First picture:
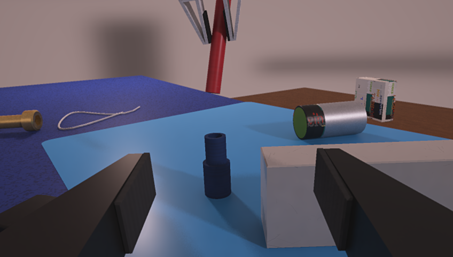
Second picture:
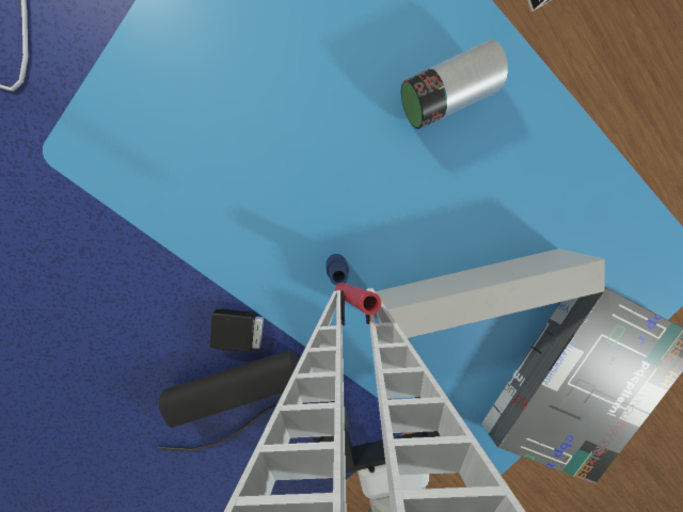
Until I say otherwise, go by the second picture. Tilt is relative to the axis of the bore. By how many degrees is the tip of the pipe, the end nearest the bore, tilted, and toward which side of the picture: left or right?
9° to the left
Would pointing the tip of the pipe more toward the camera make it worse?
No
